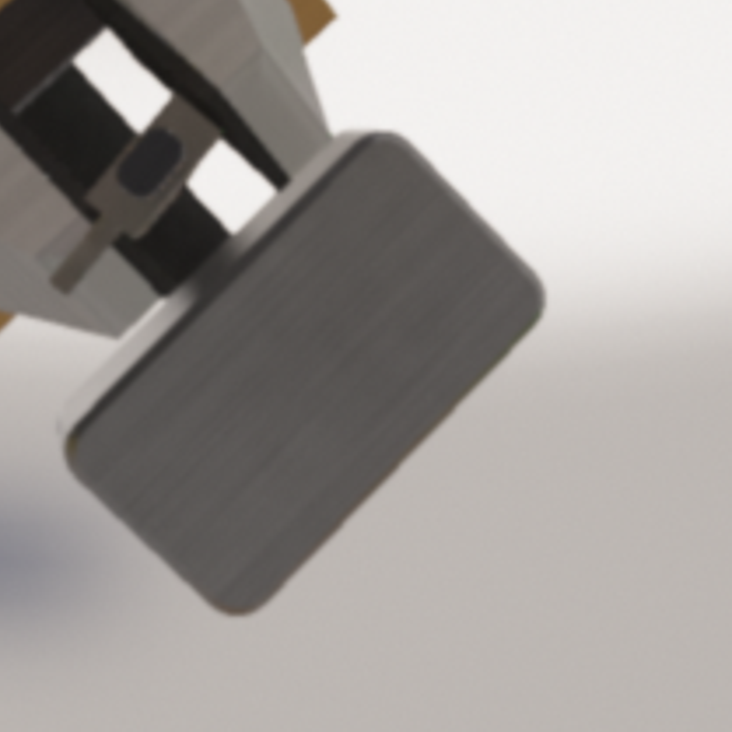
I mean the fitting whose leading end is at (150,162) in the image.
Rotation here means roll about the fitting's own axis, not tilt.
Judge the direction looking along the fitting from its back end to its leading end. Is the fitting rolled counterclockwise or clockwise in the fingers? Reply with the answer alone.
clockwise
